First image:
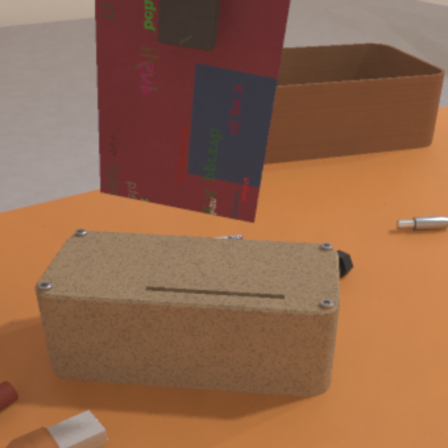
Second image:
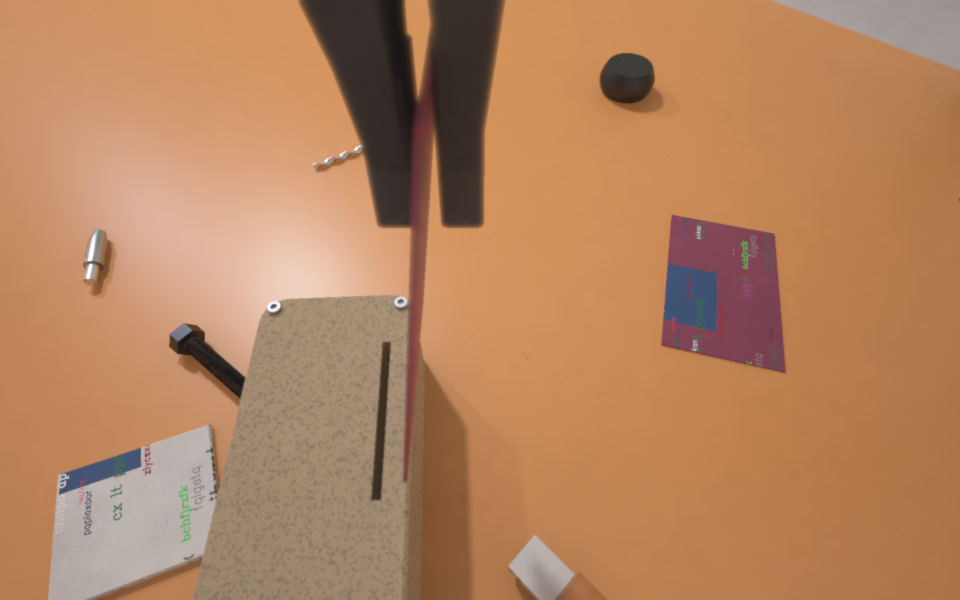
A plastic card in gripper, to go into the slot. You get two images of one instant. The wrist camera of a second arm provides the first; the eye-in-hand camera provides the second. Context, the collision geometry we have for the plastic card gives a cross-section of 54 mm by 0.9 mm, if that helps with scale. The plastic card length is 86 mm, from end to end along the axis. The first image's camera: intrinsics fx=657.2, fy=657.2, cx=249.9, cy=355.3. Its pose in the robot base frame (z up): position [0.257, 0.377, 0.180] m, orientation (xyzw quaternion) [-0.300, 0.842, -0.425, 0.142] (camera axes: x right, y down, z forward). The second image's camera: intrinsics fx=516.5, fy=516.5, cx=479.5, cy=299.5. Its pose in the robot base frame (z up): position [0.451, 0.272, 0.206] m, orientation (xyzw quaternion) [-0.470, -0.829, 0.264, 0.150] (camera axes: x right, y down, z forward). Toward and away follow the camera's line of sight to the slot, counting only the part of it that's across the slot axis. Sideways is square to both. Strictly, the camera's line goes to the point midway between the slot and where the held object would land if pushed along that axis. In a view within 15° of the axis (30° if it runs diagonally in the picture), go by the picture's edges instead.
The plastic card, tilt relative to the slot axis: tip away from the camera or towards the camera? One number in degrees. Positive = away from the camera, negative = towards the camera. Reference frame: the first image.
9

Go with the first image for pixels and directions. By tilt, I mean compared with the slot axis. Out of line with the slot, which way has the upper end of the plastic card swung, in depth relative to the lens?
Toward the lens
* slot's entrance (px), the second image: [381, 413]
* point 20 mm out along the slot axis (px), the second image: [371, 387]

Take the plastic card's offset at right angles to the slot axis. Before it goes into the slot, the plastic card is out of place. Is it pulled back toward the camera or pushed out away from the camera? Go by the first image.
Pulled back

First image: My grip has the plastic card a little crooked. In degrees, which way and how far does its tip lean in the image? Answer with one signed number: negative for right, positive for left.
6°

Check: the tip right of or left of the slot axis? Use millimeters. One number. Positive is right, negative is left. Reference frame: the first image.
-13

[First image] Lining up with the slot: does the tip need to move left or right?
right
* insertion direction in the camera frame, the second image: [0.00, 0.58, 0.82]
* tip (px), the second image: [414, 381]
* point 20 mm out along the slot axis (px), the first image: [213, 247]
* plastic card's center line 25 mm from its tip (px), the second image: [417, 318]
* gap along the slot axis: 43 mm
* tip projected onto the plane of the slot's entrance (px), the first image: [183, 312]

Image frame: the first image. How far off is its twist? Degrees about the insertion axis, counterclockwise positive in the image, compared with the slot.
-3
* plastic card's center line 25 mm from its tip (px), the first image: [181, 139]
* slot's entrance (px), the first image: [214, 292]
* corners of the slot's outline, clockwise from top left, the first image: [146, 286], [284, 294], [284, 299], [144, 290]
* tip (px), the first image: [177, 207]
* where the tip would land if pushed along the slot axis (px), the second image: [428, 440]
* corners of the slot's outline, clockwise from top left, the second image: [382, 341], [391, 341], [381, 500], [370, 500]
